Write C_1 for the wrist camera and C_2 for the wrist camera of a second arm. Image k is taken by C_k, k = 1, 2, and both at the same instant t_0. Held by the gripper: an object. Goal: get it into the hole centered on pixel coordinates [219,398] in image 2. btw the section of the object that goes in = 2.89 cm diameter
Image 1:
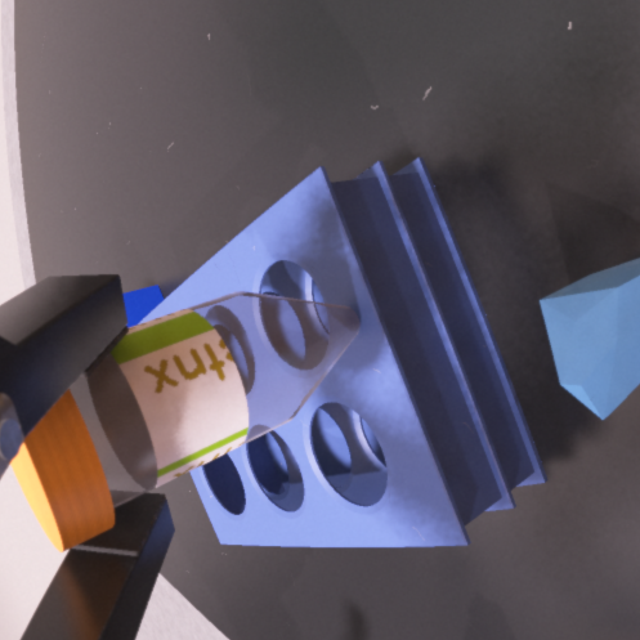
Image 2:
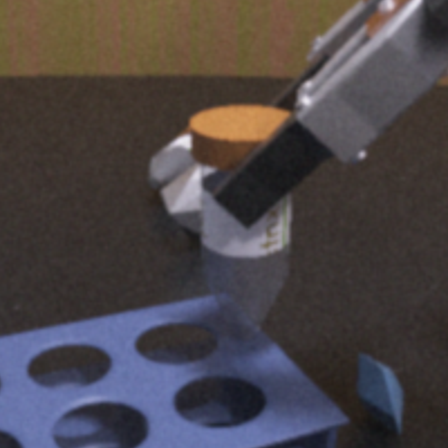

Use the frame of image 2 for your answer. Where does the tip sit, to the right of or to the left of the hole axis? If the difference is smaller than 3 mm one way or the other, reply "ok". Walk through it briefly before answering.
Tip at [245, 334], hole at [219, 398]
Gap along the axis ≈ 1.3 mm
Pushed straight in, it lands at [245, 337]
Its miss has a component of 25.2 px right
Scale that way ≈ 2.98 px/mm
Offset = 25.2 / 2.98 = 8.5 mm
Answer: Right
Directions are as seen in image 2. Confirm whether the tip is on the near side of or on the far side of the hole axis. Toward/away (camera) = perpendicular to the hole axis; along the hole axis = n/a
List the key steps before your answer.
Image 2: tip at [245, 334], hole at [219, 398]
Image 1: tip at [349, 321], hole at [344, 456]
Let g be the gap along the axis, d the offset away from image 2's camera, and s the offset to the right in image 2
s ≈ 8.5 mm
In image 2 it looks 22.5 mm out along the axis: 0.82 g + 0.57 d - 0.01 s = 22.5
In image 1 it looks -15.1 mm out along the axis: 0.82 g - 0.32 d - 0.48 s = -15.1
Solving: g = 1.3 mm, d = 37.8 mm
Answer: Far side
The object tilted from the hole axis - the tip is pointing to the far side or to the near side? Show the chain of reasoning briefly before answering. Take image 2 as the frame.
If it were straight, the object would be seen about 60° from end-on
It's seen about 57° from end-on
Its rear end leans 60 - 57 = 3° to the near side, so its tip points to the far side
Answer: Far side
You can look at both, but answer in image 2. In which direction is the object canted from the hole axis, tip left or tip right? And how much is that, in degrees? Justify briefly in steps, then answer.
Tip at [245, 334]
50 mm back along its center line: [245, 205]
If it were straight, that would be at [246, 202]
The difference has a component of 1.4 px left
At about 3.06 px/mm, that's 1.4 / 3.06 = 0.5 mm
Its rear end leans asin(0.5 / 50) = 1° that way, so its tip points right
Answer: 1° right
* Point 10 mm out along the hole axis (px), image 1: [315, 471]
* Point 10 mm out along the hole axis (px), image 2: [219, 371]
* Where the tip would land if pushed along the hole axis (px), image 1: [353, 320]
